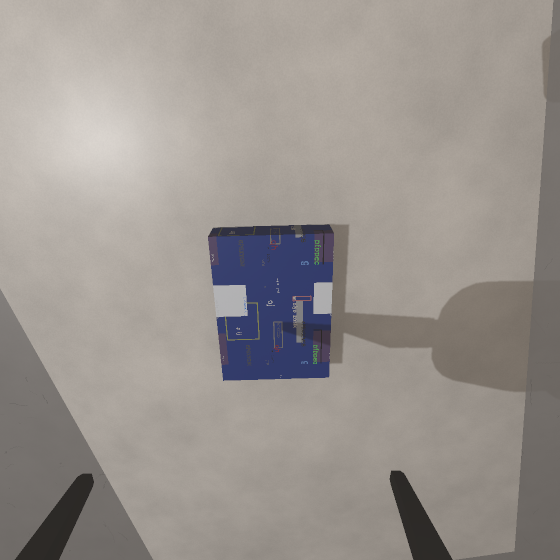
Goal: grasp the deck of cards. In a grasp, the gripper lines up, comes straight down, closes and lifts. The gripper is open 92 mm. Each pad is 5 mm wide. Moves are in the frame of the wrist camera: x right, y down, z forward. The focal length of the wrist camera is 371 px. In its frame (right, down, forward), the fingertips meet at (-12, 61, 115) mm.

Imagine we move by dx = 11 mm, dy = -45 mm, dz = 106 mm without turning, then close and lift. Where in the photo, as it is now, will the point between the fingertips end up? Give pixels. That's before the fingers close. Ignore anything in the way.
(278, 306)

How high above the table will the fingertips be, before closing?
13 mm

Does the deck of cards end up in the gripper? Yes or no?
Yes
